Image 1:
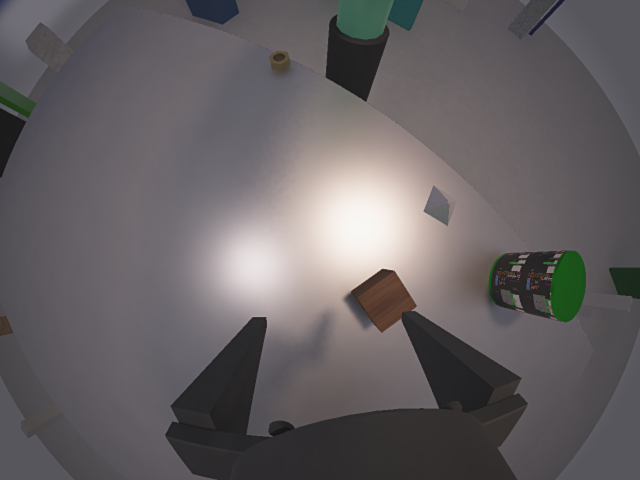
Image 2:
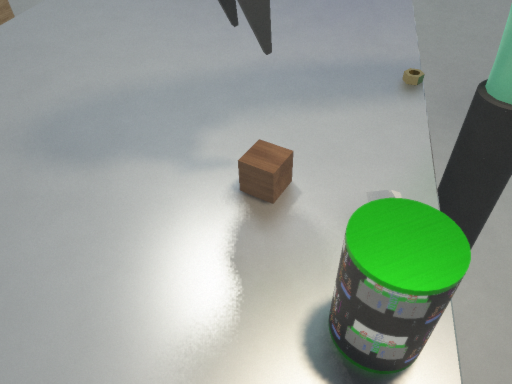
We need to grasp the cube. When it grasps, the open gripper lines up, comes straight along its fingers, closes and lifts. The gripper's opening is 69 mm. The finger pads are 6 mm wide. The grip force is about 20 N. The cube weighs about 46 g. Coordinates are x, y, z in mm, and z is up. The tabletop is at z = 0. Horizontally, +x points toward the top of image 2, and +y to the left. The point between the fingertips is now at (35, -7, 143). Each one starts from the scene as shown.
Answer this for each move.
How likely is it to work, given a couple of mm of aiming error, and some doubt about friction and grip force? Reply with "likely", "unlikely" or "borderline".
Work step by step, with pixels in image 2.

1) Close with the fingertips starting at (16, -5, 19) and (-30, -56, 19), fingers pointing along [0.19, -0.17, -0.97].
Open fingertips: (252, 151) and (299, 176)
Their height above the table: 19 mm
Way in: clear.
The fingers overlap it by 25 mm from their tips.
Width at the pads: 45 mm
Once gripped, the pads press on it about 5° from head-on.
Weight: about 46 g
Center of mass: (266, 171)
The pads can hold that.
Answer: likely

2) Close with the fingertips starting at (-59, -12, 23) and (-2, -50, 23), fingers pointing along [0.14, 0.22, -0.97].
Open fingertips: (258, 193) and (292, 157)
Their height above the table: 23 mm
Way in: clear.
The fingers overlap it by 21 mm from their tips.
Width at the pads: 42 mm
Once gripped, the pads press on it head-on.
Weight: about 46 g
Center of mass: (266, 171)
The pads can hold that.
Answer: likely

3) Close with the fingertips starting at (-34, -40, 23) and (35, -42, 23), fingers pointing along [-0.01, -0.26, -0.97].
Open fingertips: (284, 176) and (283, 138)
Their height above the table: 23 mm
Way in: a finger hits the cube at (278, 162).
Answer: unlikely

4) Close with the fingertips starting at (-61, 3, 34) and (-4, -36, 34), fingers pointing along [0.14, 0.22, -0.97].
Open fingertips: (243, 187) and (279, 150)
Their height above the table: 34 mm
Way in: clear.
The fingers overlap it by 9 mm from their tips.
Width at the pads: 42 mm
Once gripped, the pads press on it head-on.
Weight: about 46 g
Center of mass: (266, 171)
The pads can hold that.
Answer: likely

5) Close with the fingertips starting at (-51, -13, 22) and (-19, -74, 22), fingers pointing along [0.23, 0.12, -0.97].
Open fingertips: (259, 188) and (316, 167)
Their height above the table: 22 mm
Way in: clear.
The fingers overlap it by 21 mm from their tips.
They meet a corner or a slope.
That's too steep for friction to hold.
Answer: unlikely

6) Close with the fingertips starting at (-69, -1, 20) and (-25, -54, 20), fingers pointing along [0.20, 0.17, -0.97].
Open fingertips: (247, 203) and (297, 173)
Their height above the table: 20 mm
Way in: clear.
The fingers overlap it by 21 mm from their tips.
They meet a corner or a slope.
That's too steep for friction to hold.
Answer: unlikely
